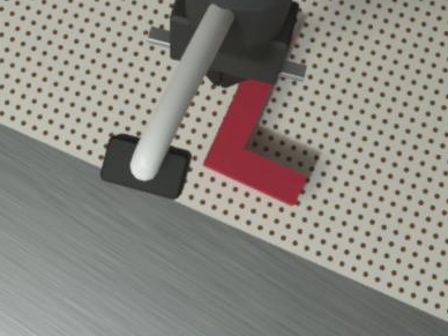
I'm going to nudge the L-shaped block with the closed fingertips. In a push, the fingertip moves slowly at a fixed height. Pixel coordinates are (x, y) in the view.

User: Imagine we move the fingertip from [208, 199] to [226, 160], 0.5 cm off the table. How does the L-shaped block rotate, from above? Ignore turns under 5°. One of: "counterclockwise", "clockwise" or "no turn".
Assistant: no turn
